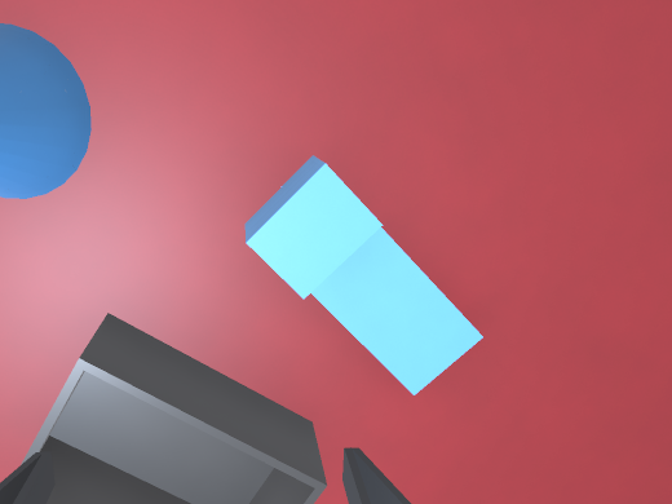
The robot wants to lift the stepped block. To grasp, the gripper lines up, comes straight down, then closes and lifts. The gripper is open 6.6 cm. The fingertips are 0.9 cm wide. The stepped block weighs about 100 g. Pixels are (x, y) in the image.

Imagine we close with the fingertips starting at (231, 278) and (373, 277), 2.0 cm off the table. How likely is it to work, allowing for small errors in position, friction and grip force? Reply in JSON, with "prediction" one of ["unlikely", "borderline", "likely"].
{"prediction": "unlikely"}
